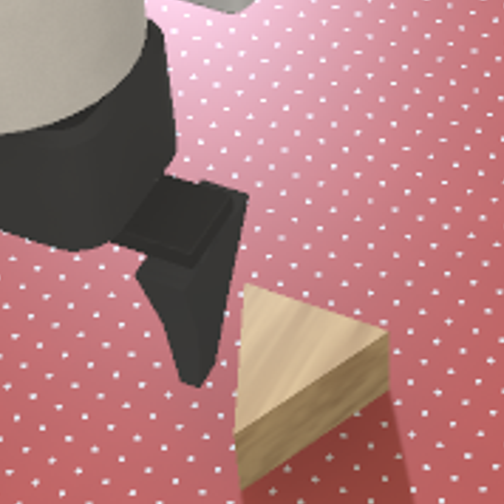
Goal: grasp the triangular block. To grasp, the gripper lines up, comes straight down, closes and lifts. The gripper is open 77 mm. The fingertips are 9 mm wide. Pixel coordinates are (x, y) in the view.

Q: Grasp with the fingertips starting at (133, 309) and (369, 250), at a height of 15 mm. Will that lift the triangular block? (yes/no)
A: no
